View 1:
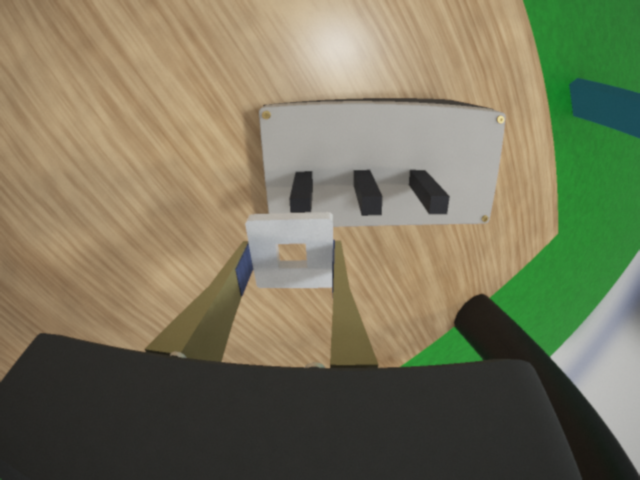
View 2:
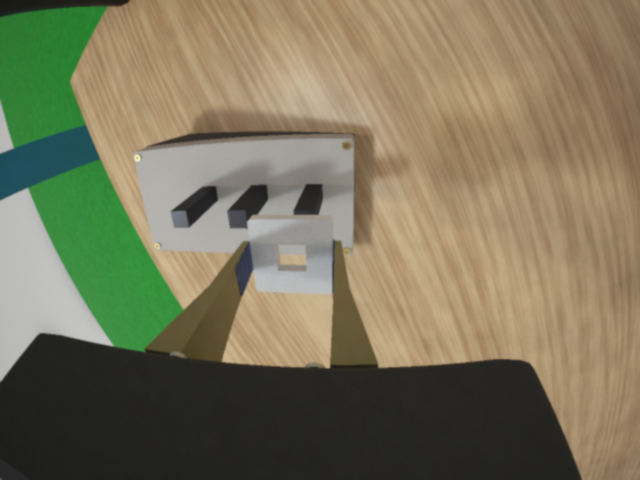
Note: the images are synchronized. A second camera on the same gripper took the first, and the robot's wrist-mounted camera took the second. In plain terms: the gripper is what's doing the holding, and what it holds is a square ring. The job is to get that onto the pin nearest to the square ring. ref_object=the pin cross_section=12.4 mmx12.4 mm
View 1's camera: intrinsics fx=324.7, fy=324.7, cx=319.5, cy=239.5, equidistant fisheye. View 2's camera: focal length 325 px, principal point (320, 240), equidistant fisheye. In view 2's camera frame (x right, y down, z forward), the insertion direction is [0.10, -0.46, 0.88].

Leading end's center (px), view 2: (293, 252)
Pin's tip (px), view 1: (300, 208)
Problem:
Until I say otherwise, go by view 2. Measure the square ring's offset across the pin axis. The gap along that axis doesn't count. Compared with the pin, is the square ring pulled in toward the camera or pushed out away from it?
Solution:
Pulled in
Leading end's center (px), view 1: (292, 248)
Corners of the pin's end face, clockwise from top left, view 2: (293, 210), (313, 210), (314, 229), (294, 229)
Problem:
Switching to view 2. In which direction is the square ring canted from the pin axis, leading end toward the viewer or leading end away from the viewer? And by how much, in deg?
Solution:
Away, 3°
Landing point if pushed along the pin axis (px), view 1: (298, 211)
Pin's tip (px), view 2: (304, 220)
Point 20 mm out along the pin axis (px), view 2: (298, 234)
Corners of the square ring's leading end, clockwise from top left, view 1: (247, 214), (332, 211), (333, 279), (259, 279)
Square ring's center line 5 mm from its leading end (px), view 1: (291, 254)
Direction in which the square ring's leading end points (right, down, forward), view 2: [0.09, -0.42, 0.90]
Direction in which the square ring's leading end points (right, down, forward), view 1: [0.02, -0.53, 0.85]
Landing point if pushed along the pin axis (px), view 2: (306, 217)
